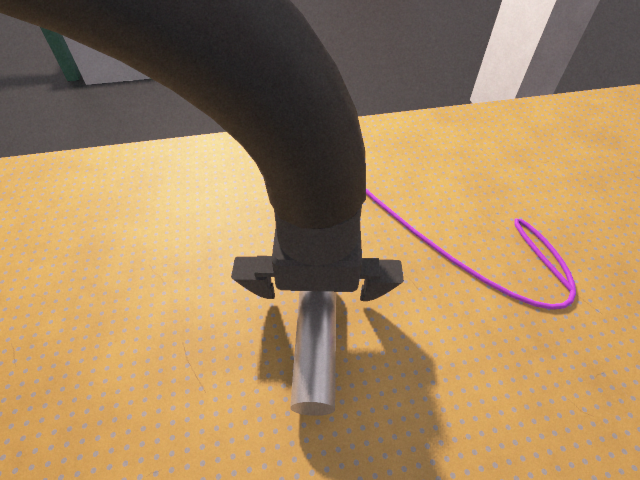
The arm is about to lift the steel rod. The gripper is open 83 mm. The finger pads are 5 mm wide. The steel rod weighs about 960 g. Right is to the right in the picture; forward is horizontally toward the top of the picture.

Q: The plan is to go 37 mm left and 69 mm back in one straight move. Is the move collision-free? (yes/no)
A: no
